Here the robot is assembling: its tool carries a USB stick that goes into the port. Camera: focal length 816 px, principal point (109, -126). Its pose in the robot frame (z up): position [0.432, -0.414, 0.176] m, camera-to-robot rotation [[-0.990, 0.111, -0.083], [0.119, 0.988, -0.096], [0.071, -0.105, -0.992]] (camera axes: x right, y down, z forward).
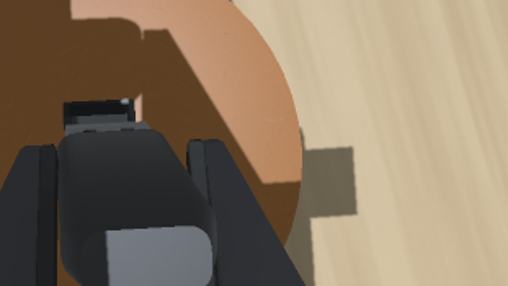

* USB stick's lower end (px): (106, 138)
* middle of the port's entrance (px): (99, 114)
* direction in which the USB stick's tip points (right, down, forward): [-0.07, 0.11, 0.99]
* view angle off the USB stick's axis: 12 degrees
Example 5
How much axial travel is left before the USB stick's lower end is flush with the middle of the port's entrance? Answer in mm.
Hard to tell when looking along the axis: roughly 9 to 25 mm. A side view would settle it.
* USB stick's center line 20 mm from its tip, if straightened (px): (117, 173)
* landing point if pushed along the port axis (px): (99, 115)
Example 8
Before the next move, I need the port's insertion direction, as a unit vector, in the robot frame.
[0.00, 0.00, -1.00]
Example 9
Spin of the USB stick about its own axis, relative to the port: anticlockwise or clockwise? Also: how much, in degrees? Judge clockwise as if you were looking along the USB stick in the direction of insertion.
0 degrees
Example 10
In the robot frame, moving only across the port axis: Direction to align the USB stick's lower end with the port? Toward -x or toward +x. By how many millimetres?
0.0 mm
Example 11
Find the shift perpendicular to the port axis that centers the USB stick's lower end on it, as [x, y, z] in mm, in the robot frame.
[0.0, 0.0, 0.0]
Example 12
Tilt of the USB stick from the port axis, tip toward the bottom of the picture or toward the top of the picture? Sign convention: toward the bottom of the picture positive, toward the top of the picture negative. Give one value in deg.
0
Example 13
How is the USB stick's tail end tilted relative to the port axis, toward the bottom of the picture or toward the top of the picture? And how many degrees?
0 degrees
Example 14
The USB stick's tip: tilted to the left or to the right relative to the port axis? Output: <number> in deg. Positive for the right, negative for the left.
0
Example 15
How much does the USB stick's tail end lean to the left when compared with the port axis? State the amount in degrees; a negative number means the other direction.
0
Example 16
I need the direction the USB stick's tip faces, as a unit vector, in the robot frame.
[0.00, 0.00, -1.00]
